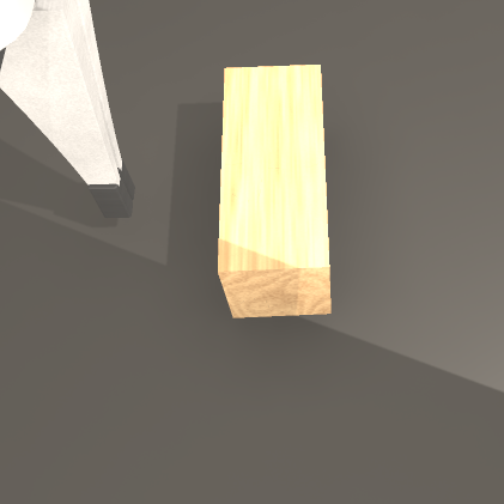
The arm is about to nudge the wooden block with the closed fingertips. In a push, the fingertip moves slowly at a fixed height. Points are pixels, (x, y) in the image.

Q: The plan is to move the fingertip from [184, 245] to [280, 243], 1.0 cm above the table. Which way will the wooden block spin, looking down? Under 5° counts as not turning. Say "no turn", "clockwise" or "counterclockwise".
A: counterclockwise
